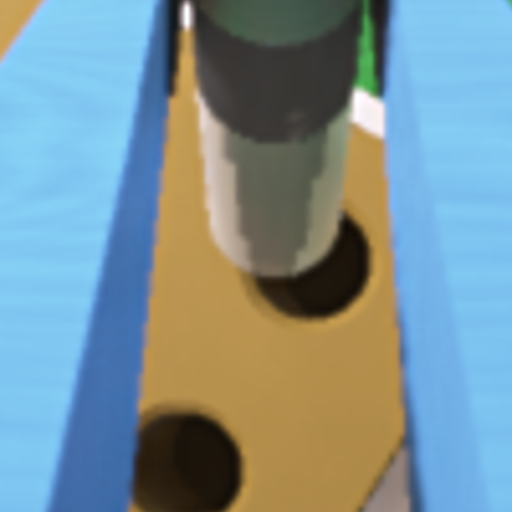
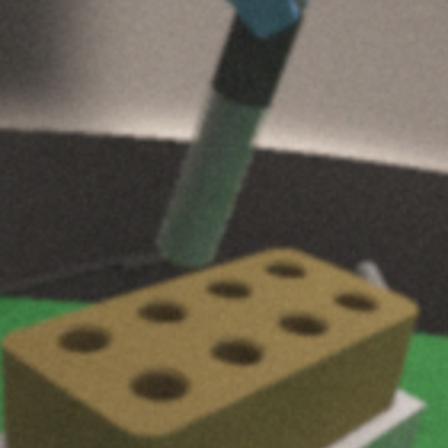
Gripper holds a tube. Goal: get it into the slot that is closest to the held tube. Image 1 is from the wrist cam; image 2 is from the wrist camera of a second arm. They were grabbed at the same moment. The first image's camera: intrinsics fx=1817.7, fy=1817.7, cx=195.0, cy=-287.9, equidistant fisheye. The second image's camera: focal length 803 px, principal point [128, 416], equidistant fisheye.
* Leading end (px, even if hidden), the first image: [274, 217]
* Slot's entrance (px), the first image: [309, 260]
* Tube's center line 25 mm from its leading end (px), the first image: [275, 151]
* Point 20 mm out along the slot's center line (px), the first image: [295, 255]
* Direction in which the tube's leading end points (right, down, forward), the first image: [0.04, 0.55, 0.84]
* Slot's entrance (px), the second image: [158, 383]
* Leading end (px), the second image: [183, 252]
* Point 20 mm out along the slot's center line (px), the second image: [163, 325]
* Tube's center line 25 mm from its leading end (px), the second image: [210, 177]
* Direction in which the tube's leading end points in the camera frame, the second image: [-0.25, 0.69, 0.67]
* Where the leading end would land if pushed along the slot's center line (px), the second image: [170, 385]
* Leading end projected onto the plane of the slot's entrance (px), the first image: [309, 234]
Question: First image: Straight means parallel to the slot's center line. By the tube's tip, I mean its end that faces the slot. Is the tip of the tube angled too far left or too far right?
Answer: Too far left
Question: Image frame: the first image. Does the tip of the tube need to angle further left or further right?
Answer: Further right
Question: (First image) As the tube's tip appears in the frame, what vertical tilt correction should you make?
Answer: Tip tilted up
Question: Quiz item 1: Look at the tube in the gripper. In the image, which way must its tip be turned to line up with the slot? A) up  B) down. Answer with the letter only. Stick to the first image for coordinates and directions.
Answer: A
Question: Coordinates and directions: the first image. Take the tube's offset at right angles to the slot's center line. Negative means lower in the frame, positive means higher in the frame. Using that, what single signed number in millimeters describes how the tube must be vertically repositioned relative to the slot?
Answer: -4.0 mm
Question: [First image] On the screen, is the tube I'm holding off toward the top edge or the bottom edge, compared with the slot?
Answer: top
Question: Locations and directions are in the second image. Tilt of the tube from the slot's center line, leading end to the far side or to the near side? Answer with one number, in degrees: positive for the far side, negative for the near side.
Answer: +10
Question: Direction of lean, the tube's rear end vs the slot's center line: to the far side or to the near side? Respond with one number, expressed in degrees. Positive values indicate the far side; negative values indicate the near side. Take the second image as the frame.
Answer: -10
